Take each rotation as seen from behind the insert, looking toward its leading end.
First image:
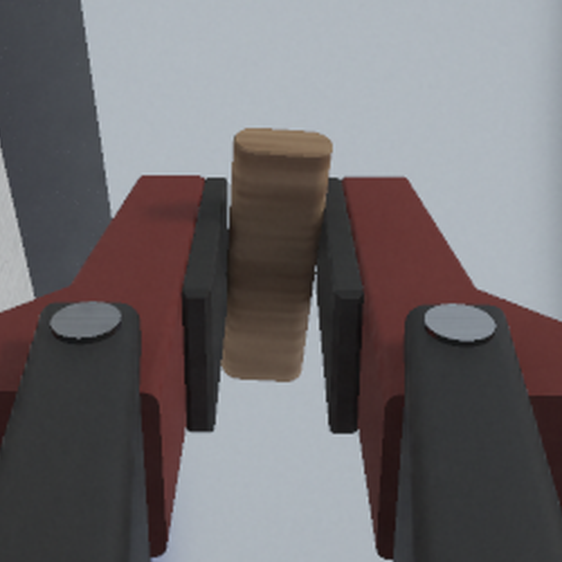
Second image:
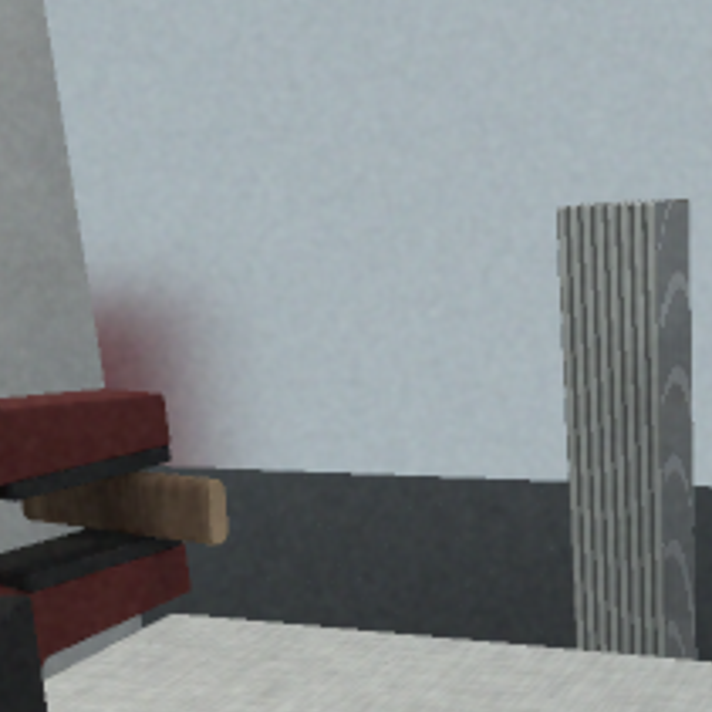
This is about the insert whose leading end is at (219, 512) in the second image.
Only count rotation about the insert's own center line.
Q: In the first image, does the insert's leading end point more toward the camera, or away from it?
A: away
